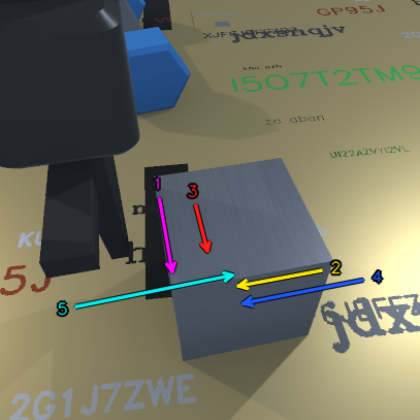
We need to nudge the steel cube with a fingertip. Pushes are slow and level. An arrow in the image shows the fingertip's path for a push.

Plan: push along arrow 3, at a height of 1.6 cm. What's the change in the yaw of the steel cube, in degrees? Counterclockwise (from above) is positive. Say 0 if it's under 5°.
8
